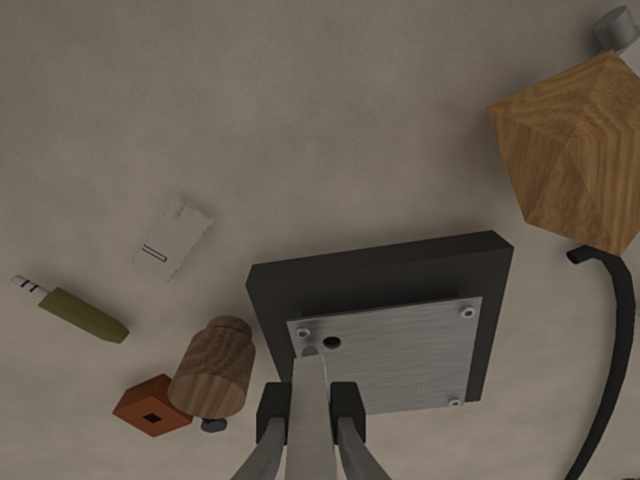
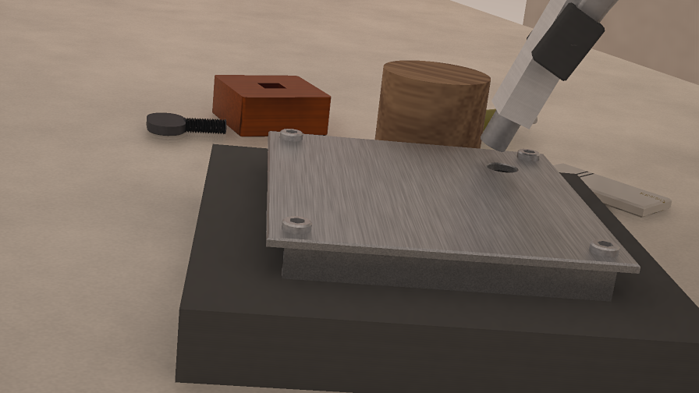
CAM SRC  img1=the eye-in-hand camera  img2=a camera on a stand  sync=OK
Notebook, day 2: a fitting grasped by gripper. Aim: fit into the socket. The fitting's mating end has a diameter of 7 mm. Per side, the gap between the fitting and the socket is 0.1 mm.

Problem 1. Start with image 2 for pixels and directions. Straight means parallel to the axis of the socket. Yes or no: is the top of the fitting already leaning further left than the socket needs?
no
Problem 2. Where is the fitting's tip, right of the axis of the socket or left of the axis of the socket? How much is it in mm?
3.2 mm left
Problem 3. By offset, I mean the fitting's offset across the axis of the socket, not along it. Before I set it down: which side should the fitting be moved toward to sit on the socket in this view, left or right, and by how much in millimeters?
Right, 3.2 millimeters
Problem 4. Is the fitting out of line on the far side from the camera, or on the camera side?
On the far side from the camera, 8.5 mm.
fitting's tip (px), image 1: (310, 353)
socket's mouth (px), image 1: (331, 343)
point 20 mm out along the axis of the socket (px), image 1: (335, 391)
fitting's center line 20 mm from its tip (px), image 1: (310, 387)
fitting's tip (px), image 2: (492, 144)
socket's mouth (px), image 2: (502, 167)
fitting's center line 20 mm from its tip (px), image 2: (534, 74)
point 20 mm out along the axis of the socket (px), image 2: (515, 85)
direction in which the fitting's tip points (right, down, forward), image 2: [-0.45, 0.83, 0.33]
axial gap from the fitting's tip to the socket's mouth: 3.0 mm
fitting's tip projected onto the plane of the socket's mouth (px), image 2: (490, 156)
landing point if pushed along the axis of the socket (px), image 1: (310, 347)
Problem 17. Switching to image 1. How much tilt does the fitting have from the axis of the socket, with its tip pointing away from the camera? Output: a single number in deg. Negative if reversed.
21
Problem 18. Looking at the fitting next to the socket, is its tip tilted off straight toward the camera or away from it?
Its tip is tilted off away from the camera.
